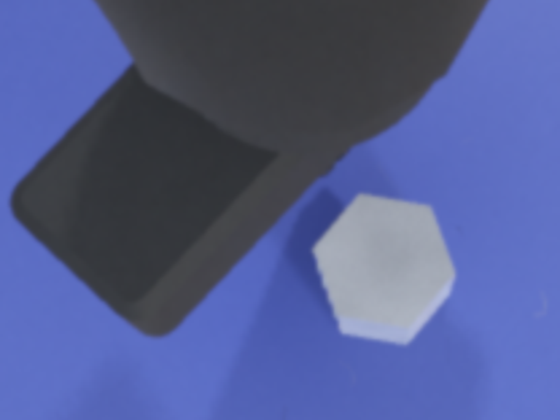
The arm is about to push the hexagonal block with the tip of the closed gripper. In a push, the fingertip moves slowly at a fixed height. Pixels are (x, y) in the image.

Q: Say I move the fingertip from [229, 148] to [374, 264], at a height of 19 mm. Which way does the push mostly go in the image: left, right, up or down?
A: right

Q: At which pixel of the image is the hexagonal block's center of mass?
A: [384, 272]

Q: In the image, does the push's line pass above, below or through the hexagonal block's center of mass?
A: Through it

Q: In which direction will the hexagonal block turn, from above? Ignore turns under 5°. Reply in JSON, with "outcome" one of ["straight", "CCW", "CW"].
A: {"outcome": "straight"}
